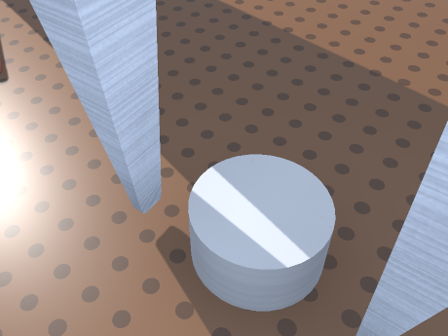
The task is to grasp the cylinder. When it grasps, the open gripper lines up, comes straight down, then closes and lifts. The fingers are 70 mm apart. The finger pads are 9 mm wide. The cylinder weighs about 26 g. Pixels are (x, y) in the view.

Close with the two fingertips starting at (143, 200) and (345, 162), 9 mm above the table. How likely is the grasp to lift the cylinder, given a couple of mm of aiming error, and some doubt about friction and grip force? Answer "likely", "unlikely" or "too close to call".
unlikely
